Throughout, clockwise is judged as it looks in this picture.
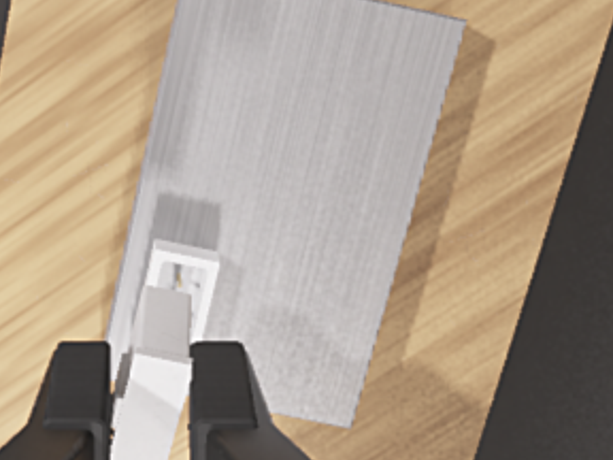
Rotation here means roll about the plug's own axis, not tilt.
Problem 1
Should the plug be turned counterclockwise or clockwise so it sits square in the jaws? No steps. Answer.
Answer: counterclockwise
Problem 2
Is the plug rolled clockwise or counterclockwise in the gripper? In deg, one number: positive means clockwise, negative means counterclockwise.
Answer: 12.3
